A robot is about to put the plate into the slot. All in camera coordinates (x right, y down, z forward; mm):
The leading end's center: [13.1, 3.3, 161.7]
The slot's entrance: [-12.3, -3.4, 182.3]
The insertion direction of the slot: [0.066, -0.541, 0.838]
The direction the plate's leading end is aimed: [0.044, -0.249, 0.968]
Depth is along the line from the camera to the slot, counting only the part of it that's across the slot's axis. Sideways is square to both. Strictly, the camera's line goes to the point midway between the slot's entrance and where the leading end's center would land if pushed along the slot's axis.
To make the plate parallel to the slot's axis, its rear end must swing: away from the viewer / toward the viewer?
away
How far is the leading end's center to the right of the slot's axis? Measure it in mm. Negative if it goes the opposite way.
26.0
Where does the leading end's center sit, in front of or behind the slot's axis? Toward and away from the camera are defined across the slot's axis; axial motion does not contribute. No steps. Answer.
in front
